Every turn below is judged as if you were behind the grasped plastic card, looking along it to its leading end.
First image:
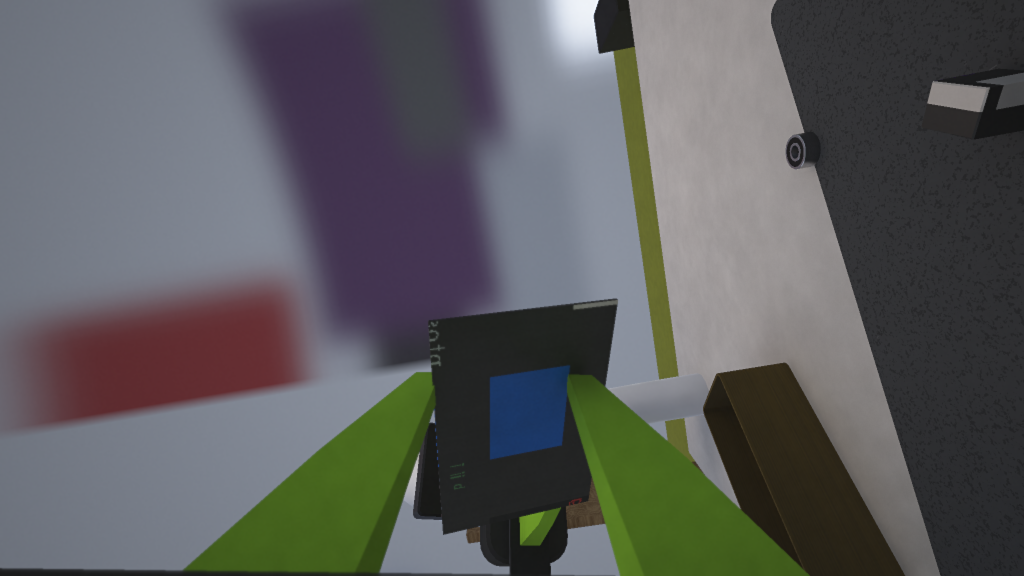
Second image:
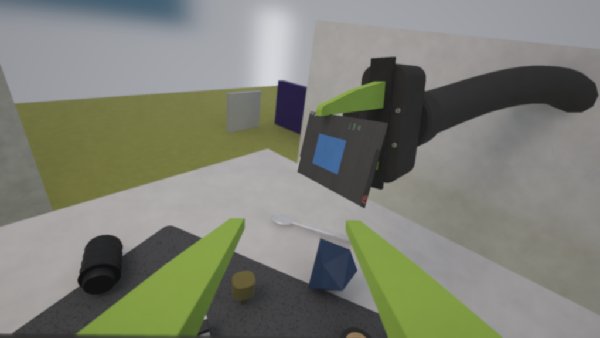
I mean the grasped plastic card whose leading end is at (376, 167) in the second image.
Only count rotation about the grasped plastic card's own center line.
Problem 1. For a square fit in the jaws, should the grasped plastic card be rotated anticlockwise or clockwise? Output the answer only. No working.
Clockwise

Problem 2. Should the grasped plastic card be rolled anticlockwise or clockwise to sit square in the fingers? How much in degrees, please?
Clockwise, 15°
